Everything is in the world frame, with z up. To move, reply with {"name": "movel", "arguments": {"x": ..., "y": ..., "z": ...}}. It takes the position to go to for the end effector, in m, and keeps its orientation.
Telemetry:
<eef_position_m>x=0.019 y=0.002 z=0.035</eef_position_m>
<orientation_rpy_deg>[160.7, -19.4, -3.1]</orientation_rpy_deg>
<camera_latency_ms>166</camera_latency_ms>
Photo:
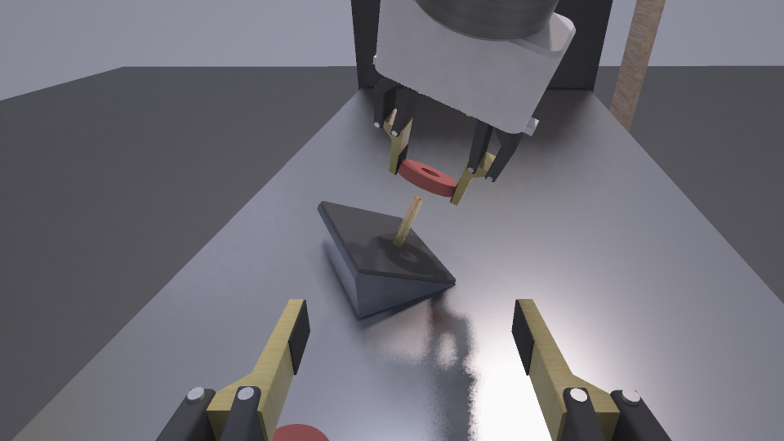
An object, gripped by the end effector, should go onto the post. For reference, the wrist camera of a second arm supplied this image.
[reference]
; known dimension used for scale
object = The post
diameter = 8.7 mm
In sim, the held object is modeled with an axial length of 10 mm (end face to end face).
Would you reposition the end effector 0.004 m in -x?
{"name": "movel", "arguments": {"x": 0.015, "y": 0.002, "z": 0.035}}
